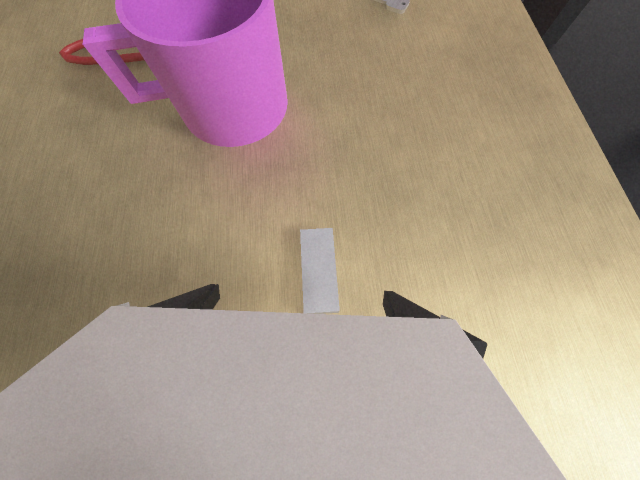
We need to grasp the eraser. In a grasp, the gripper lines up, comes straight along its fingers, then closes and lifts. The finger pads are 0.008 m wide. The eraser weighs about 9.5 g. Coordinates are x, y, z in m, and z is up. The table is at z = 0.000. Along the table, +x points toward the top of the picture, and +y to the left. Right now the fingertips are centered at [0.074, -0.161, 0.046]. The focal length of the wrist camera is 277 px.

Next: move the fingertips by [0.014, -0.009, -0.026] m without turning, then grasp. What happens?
The fingers miss it, and close on air.

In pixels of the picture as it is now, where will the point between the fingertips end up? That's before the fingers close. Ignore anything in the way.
[320, 275]

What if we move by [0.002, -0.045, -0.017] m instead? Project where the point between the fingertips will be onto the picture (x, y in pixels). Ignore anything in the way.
[390, 294]

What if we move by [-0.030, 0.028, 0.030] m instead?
[205, 376]
